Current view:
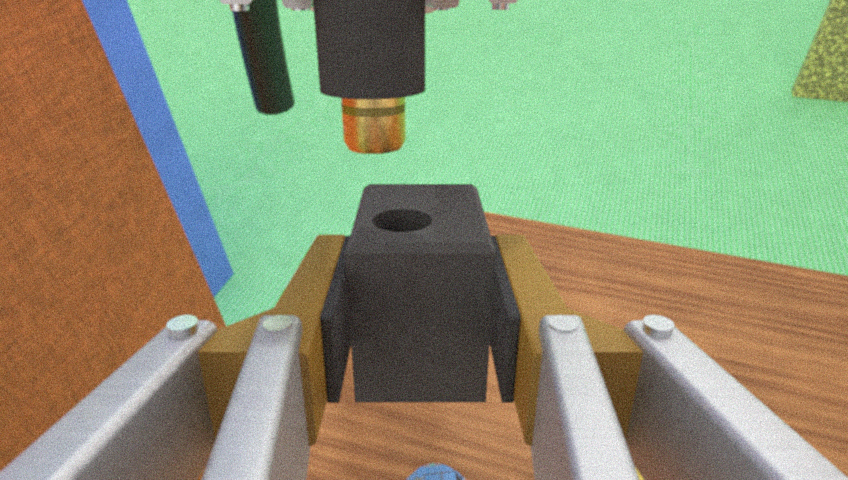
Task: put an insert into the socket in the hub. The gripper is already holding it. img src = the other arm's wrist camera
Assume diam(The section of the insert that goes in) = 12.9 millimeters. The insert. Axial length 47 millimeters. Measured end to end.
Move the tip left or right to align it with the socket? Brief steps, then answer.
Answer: Tip at [375, 146], socket at [402, 219]
Gap along the axis ≈ 16.5 mm
Pushed straight in, it lands at [377, 220]
Its miss has a component of 24.6 px left
Scale that way ≈ 4.51 px/mm
Offset = 24.6 / 4.51 = 5.5 mm
Answer: Right
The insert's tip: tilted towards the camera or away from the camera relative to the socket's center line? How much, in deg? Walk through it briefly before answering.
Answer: Tip at [375, 146]
20 mm back along its center line: [371, 44]
If it were straight, that would be at [371, 44]
The difference has a component of 0.0 px away from the camera
At about 0.49 px/mm, that's 0.0 / 0.49 = 0.0 mm
Its rear end leans asin(0.0 / 20) = 0° that way
Answer: 0°
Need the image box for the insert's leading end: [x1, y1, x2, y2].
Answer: [348, 140, 401, 154]
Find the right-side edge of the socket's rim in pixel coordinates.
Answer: [432, 219]
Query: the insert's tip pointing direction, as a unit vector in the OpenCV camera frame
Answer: [0.00, 0.90, 0.43]
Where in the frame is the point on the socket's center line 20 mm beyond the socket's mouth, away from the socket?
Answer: [400, 130]
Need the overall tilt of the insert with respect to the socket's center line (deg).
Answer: 0°
